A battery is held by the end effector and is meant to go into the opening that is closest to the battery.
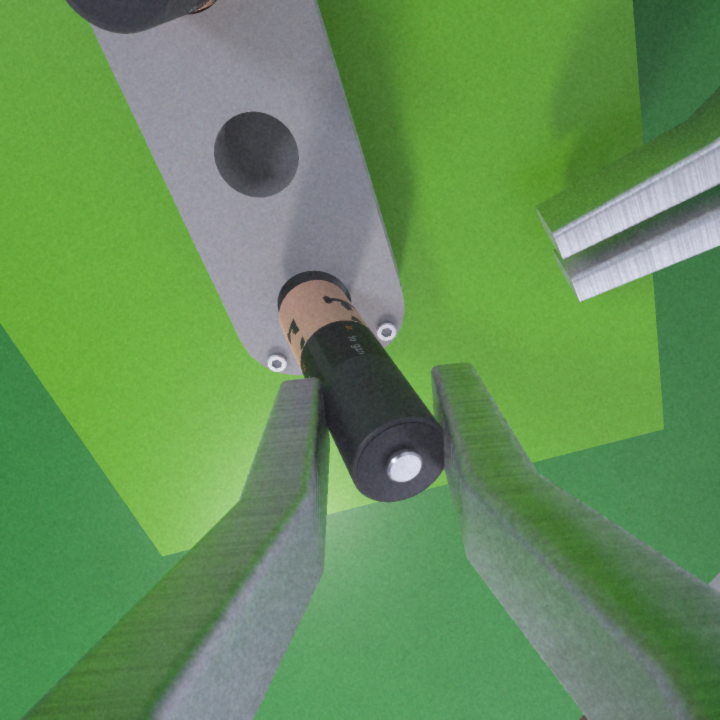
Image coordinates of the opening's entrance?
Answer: x=314, y=304
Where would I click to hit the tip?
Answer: x=313, y=312
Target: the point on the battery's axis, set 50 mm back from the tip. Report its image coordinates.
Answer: x=402, y=462
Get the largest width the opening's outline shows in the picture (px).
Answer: 74 px
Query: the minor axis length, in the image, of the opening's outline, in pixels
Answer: 66 px
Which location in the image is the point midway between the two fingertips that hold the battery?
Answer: x=379, y=408
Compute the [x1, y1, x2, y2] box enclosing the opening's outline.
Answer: [277, 270, 351, 337]
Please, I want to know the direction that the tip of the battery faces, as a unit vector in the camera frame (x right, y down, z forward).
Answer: [-0.30, -0.48, 0.83]
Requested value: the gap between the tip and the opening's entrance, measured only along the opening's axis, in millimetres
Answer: 3.5 mm
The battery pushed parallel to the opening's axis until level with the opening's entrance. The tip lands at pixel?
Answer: x=314, y=304
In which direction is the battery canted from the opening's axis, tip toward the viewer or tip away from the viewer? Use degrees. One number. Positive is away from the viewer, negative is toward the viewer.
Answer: 4
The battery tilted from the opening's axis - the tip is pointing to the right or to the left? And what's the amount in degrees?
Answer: left, 15°
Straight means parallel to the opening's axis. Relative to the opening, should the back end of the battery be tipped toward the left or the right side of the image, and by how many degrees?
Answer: Toward the left side, 15 degrees
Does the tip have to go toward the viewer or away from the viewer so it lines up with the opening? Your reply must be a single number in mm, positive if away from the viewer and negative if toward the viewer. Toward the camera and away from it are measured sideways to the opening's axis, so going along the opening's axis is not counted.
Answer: 0.0
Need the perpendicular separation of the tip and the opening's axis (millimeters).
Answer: 0.1 mm
